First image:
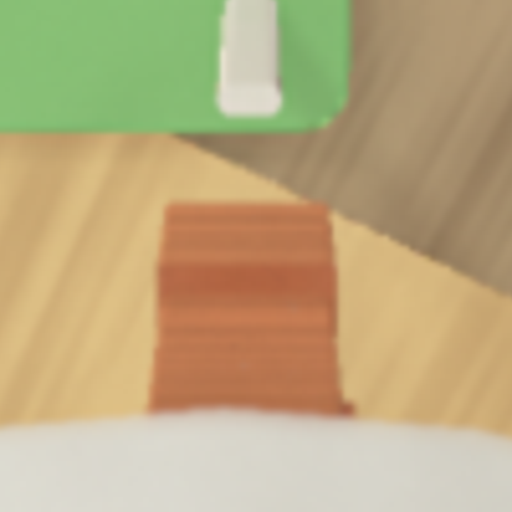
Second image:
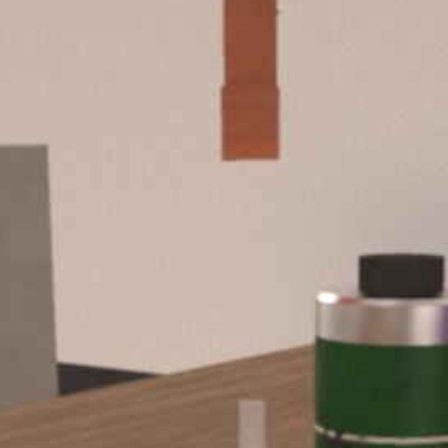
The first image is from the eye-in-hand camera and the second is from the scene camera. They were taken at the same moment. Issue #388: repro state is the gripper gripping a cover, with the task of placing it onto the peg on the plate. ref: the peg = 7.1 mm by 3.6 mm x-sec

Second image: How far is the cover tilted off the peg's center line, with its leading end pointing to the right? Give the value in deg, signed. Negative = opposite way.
0
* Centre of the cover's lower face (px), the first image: [247, 261]
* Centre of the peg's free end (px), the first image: [249, 99]
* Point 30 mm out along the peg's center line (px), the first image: [248, 166]
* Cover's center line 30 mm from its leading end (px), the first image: [245, 383]
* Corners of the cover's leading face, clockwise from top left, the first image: [164, 201], [330, 201], [328, 320], [166, 320]
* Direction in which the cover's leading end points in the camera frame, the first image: [0.00, -0.44, 0.90]
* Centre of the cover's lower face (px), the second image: [250, 160]
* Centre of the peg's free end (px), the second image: [251, 401]
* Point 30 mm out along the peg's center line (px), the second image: [251, 288]
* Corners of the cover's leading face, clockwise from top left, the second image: [221, 160], [227, 159], [279, 159], [274, 160]
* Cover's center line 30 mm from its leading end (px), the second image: [250, 36]
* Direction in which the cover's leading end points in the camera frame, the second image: [0.01, 0.96, 0.28]
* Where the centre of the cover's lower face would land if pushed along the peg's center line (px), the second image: [251, 401]
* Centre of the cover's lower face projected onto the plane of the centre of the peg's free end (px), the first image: [249, 99]
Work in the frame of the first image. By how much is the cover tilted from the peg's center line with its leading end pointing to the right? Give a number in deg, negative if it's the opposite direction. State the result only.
0
